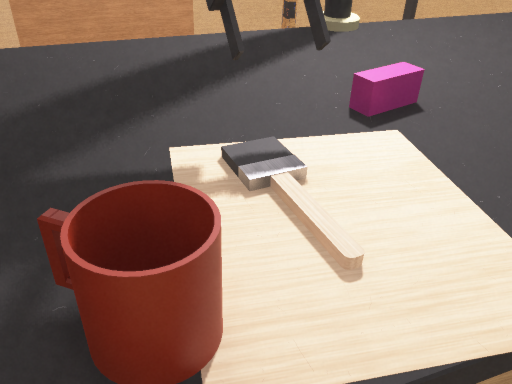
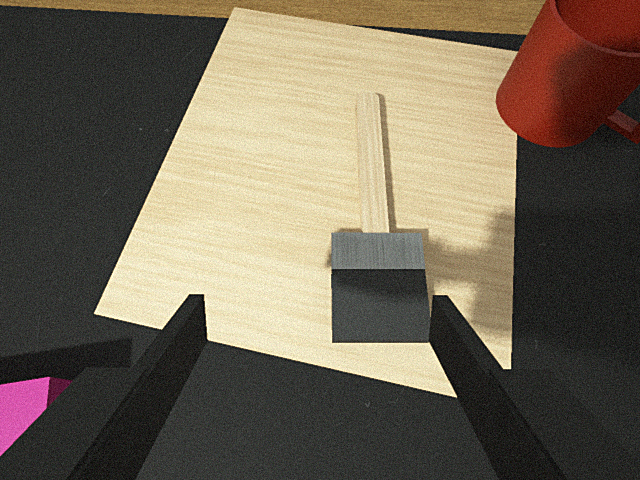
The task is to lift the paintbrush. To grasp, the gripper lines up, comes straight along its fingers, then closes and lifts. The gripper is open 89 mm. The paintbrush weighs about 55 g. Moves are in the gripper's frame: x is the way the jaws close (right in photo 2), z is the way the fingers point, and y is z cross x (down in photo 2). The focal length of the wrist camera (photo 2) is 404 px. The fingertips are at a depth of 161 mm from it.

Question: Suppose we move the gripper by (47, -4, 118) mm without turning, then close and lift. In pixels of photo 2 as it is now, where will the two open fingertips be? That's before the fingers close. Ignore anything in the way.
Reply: (322, 232) and (454, 233)

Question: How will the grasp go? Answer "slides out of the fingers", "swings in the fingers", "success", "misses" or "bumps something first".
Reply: success

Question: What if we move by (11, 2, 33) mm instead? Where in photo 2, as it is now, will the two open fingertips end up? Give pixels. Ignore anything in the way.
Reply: (248, 288) and (433, 289)

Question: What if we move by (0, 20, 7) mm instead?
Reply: (214, 350) and (421, 351)

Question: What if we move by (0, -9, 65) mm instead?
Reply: (237, 248) and (399, 248)

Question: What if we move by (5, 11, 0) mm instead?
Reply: (219, 341) and (438, 342)
